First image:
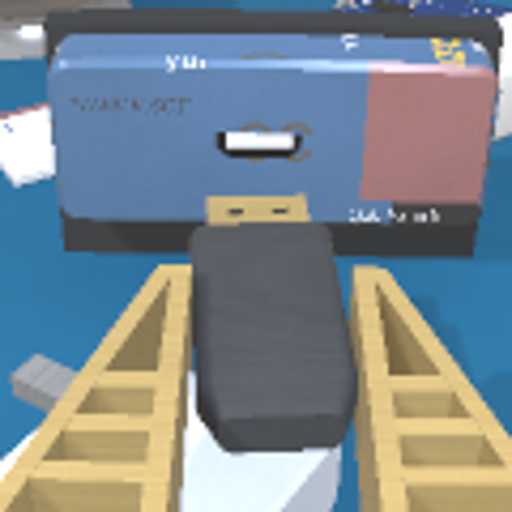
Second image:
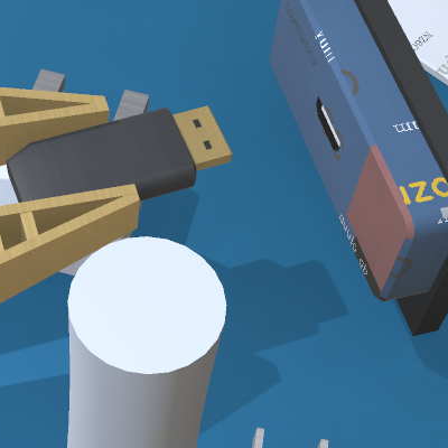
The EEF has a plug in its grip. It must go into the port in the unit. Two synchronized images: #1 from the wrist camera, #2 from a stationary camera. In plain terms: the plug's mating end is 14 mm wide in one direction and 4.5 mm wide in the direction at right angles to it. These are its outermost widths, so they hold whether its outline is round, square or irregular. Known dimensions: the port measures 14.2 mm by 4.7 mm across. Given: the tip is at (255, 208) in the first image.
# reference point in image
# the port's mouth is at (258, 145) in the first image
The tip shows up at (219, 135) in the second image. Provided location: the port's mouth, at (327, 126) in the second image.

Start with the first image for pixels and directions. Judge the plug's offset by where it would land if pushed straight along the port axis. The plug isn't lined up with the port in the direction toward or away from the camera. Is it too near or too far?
Too near

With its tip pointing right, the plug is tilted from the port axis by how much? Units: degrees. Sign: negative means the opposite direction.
-4

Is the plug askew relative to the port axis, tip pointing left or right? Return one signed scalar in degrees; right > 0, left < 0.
-4
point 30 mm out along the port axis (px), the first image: (257, 247)
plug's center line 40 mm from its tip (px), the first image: (277, 396)
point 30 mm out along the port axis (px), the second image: (200, 151)
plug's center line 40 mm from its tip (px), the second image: (44, 182)
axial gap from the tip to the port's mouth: 25.8 mm
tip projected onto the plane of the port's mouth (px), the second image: (330, 113)
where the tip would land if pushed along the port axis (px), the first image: (257, 124)

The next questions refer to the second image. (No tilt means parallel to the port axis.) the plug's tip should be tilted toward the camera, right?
yes

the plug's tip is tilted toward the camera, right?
no
